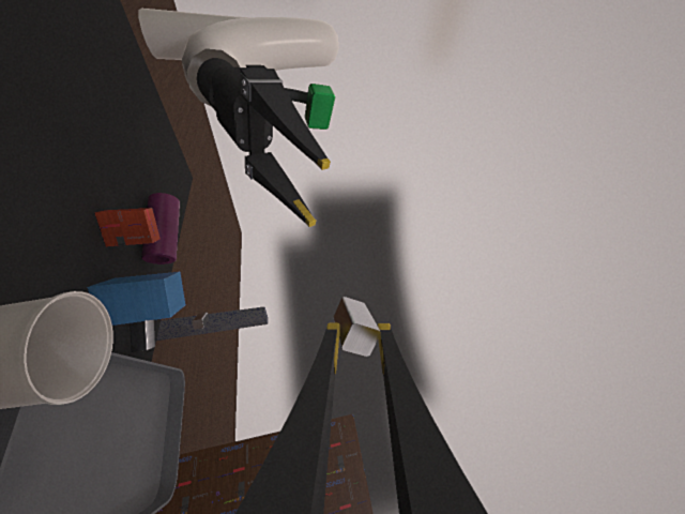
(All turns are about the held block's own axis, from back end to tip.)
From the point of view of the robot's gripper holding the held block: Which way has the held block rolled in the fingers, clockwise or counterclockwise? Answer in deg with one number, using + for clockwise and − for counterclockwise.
+25
